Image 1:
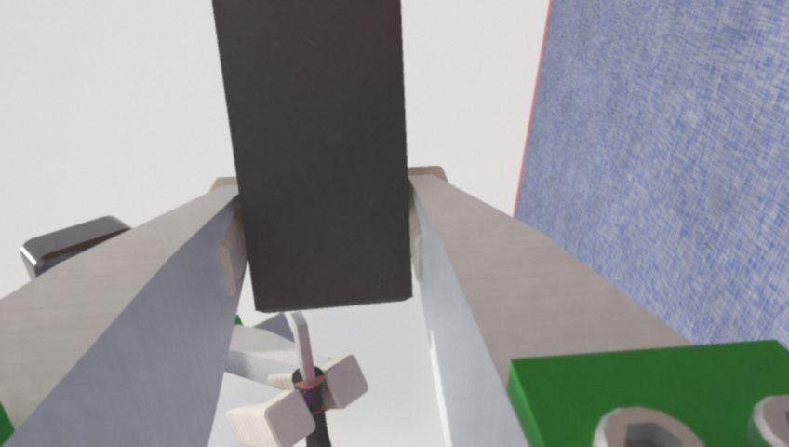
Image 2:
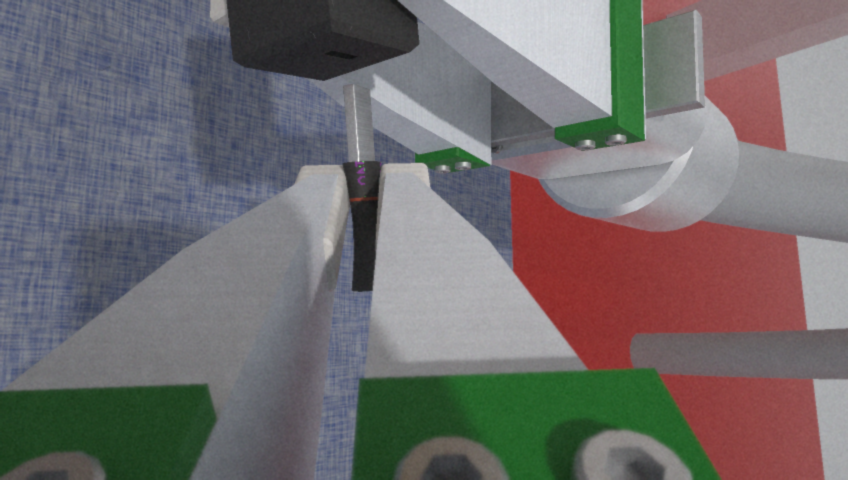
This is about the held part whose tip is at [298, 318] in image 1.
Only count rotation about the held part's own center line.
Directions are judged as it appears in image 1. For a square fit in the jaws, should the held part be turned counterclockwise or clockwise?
Counterclockwise
